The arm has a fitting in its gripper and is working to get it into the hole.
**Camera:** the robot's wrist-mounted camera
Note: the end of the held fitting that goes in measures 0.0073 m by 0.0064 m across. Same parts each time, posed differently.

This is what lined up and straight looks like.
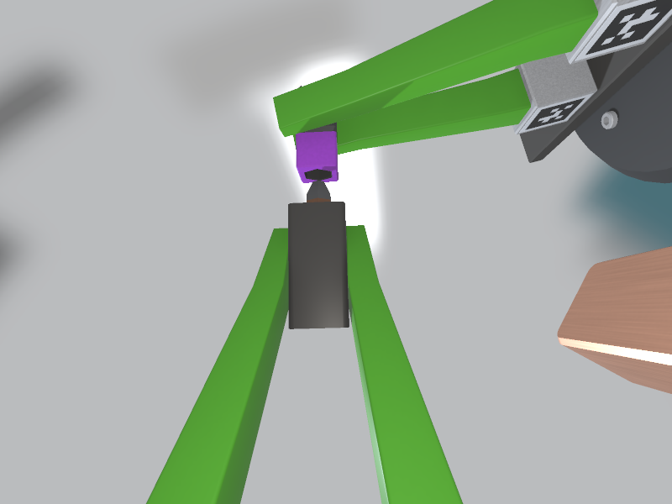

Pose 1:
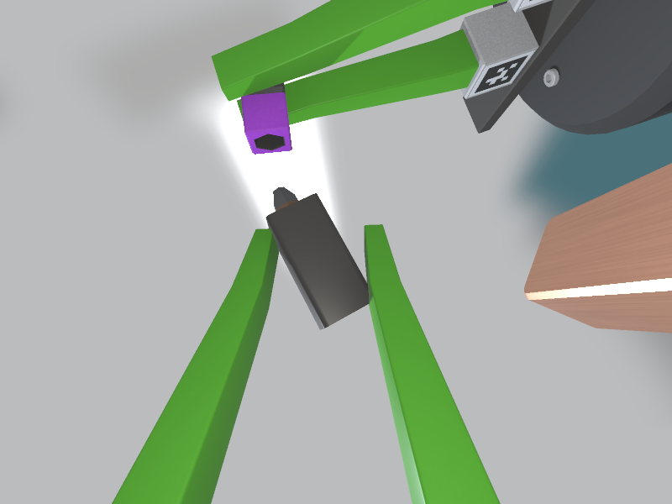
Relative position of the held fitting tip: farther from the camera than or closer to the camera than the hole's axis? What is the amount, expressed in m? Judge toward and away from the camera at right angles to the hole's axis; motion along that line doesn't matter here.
farther, 0.0089 m
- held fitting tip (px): [278, 190]

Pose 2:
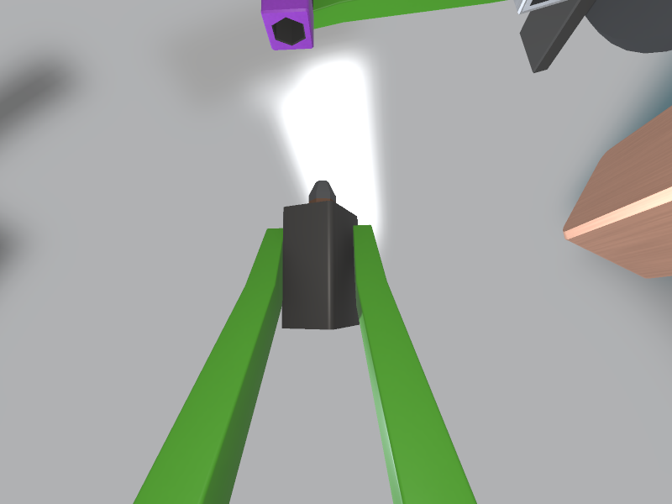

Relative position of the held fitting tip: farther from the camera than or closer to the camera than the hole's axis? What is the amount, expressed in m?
farther, 0.0167 m
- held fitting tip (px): [322, 182]

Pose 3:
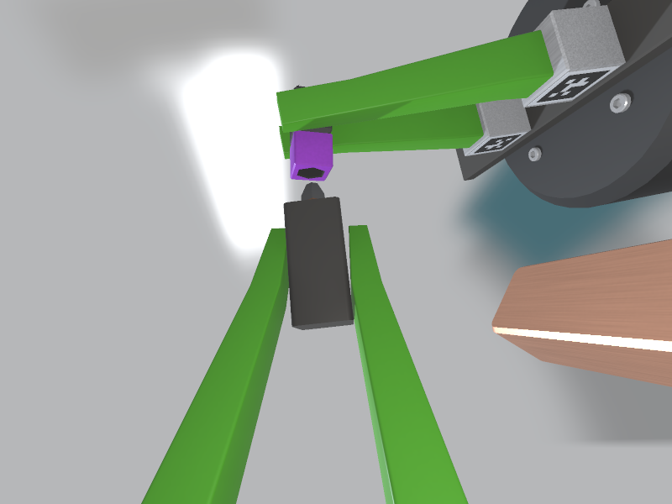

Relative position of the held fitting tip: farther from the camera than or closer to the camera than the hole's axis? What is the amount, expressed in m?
closer, 0.0018 m
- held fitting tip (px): [312, 185]
